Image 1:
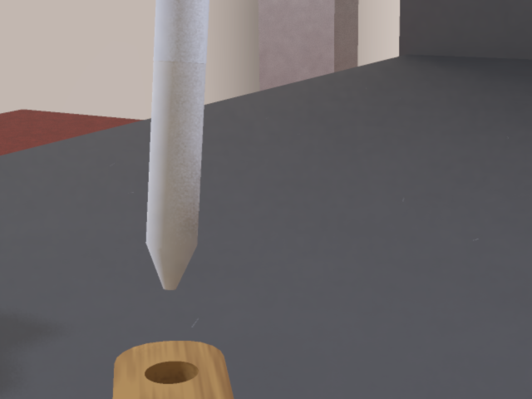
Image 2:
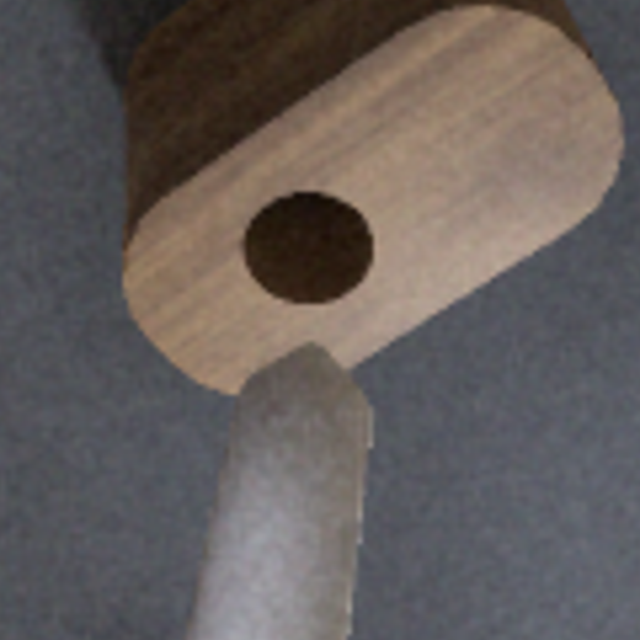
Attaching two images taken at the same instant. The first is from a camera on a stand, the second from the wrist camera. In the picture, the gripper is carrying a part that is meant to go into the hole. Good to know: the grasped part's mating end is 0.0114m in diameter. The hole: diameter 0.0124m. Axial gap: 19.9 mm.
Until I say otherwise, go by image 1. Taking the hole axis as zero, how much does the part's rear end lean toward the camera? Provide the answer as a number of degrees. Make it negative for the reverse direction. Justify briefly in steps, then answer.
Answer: If it were straight, the part would be seen about 70° from end-on
It's seen about 77° from end-on
Its rear end leans 77 - 70 = 7° away from the camera, so its tip points toward the camera
=> -7
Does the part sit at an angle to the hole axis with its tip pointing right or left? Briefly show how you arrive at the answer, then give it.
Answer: Tip at (169, 288)
50 mm back along its center line: (179, 64)
If it were straight, that would be at (160, 65)
The difference has a component of 19.9 px right
At about 4.68 px/mm, that's 19.9 / 4.68 = 4.3 mm
Its rear end leans asin(4.3 / 50) = 5° that way, so its tip points left
=> left
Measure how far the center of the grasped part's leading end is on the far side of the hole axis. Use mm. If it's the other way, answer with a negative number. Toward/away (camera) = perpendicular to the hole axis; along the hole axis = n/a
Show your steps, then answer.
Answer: Image 1: tip at (169, 288), hole at (171, 372)
Image 2: tip at (312, 356), hole at (308, 249)
Let g be the gap along the axis, d the offset away from image 1's camera, and s the offset to the right in image 1
s ≈ 0.4 mm
In image 1 it looks 18.5 mm out along the axis: 0.91 g + 0.42 d = 18.5
In image 2 it looks -1.0 mm across the axis (right is positive): -0.87 d - 0.5 s = -1.0
Solving: g = 19.9 mm, d = 0.9 mm
=> +0.9
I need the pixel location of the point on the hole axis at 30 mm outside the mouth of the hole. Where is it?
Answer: (166, 247)
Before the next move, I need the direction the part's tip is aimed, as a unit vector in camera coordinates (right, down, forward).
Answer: [-0.06, 0.99, 0.13]
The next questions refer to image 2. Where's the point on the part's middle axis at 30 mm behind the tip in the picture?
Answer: (280, 555)
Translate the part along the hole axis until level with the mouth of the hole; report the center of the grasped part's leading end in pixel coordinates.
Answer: (298, 251)
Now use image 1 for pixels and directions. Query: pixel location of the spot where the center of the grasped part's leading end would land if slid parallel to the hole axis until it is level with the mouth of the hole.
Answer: (173, 370)
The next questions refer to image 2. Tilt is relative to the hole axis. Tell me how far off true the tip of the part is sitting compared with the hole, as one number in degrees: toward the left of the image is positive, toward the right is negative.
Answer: -8°
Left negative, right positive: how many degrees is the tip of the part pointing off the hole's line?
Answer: 8°
